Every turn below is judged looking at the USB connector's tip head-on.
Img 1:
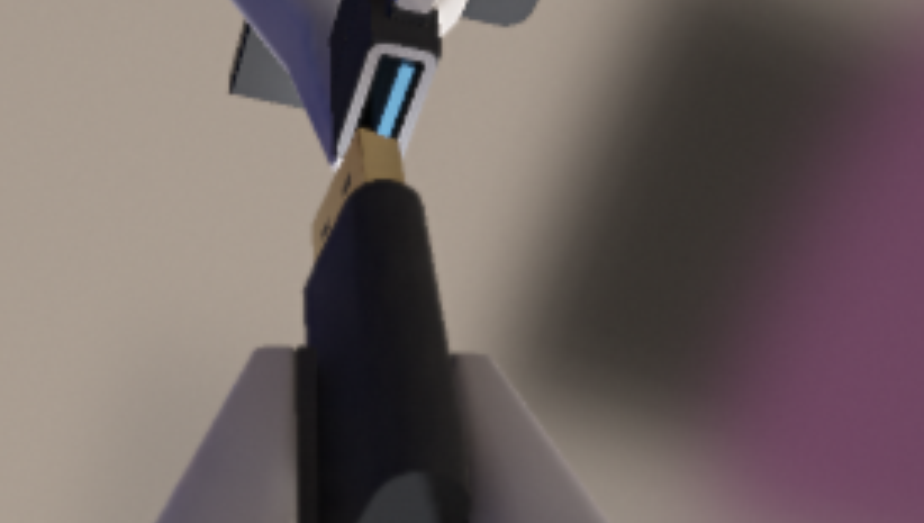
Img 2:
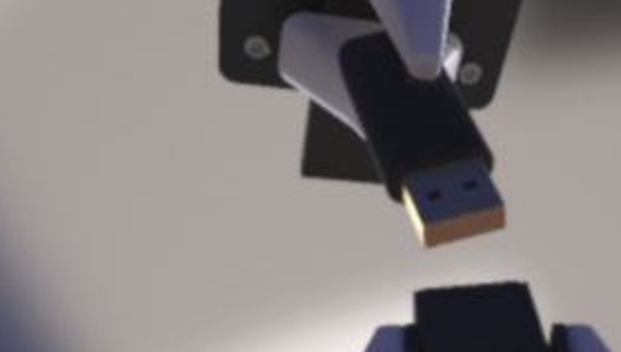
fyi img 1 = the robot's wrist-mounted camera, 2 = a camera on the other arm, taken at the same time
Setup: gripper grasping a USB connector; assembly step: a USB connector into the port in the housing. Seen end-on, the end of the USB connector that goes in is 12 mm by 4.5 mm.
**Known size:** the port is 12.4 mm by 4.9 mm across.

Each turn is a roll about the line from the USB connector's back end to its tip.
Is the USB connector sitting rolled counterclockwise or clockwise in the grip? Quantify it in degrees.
19° counterclockwise
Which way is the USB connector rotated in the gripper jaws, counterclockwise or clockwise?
counterclockwise
